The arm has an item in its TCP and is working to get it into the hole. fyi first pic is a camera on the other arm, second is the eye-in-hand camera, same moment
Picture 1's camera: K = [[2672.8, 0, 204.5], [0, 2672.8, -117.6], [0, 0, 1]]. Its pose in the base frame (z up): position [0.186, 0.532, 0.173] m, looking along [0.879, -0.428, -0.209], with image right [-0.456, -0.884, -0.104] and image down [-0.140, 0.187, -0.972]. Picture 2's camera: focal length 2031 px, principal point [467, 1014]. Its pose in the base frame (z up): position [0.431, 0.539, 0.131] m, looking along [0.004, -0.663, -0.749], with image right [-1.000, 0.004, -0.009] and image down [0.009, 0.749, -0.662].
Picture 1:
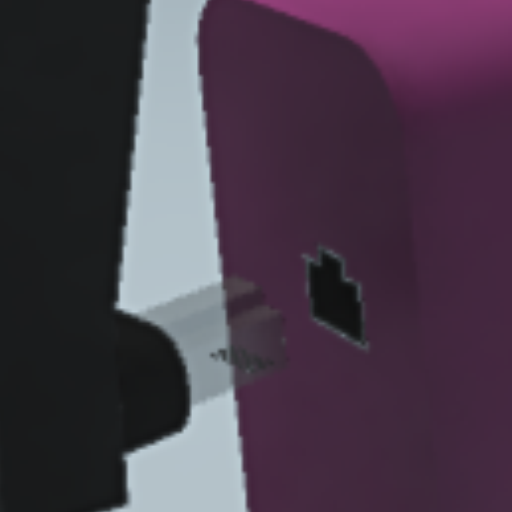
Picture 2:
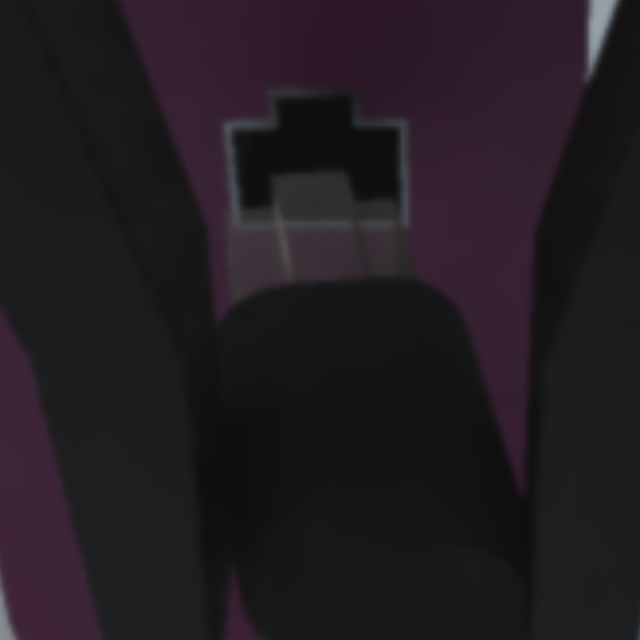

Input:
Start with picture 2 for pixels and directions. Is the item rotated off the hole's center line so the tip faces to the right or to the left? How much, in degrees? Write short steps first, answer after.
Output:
Tip at [311, 248]
30 mm back along its center line: [370, 504]
If it were straight, that would be at [287, 503]
The difference has a component of 82.9 px to the right
At about 16.87 px/mm, that's 82.9 / 16.87 = 4.9 mm
Its rear end leans asin(4.9 / 30) = 9° that way, so its tip points to the left
Final answer: left, 9°
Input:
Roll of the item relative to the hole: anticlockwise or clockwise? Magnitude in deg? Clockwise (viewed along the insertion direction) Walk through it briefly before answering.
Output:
Across its tip, its midline runs from [227, 254] to [394, 242]
Matched to the hole, that would run from [227, 256] to [394, 241]
So it's rolled about 1° clockwise
Final answer: clockwise, 1°
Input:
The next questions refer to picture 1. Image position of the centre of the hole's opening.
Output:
[335, 301]
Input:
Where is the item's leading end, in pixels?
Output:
[254, 325]
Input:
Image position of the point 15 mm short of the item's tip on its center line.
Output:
[147, 368]
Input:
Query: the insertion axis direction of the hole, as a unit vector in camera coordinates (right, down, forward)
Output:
[0.88, -0.19, 0.43]
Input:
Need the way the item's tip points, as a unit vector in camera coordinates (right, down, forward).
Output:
[0.80, -0.22, 0.56]
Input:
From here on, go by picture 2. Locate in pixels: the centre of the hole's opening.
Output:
[318, 174]
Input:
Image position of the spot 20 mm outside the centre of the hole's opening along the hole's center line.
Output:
[304, 320]
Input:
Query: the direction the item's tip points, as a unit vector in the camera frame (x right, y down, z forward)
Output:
[-0.17, -0.75, 0.64]
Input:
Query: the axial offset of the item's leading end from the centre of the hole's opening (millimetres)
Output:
10.6 mm
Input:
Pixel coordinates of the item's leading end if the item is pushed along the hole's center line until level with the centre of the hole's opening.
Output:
[318, 175]
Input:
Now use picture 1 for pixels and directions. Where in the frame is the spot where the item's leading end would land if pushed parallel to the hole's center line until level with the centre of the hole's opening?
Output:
[335, 301]
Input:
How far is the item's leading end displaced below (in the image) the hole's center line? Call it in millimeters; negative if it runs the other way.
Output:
0.0
